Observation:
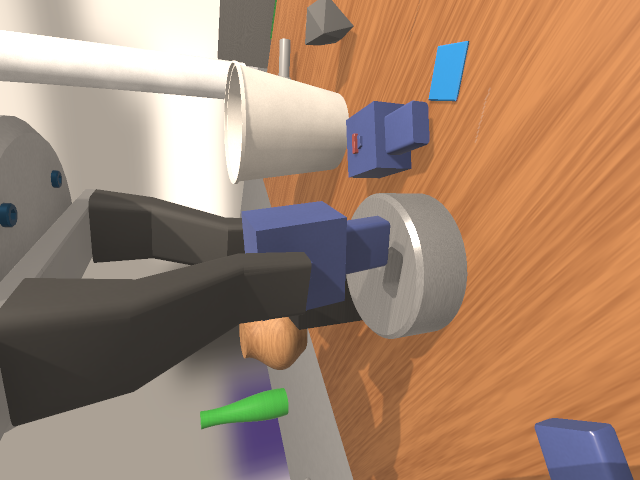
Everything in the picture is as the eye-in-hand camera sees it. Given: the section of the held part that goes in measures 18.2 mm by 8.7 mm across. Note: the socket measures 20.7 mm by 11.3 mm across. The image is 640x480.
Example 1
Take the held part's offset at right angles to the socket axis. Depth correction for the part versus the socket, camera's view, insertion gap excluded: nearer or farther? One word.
farther

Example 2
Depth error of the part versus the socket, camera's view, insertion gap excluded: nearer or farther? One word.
nearer

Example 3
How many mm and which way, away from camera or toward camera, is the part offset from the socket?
13.1 mm toward the camera.

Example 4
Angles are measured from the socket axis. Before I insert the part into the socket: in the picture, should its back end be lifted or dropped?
Lifted

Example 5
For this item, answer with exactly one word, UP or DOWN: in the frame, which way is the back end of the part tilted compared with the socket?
DOWN

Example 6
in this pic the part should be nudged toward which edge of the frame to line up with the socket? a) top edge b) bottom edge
b

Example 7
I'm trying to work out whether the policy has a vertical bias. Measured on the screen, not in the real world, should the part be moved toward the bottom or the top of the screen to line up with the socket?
Bottom

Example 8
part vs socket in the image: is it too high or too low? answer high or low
high
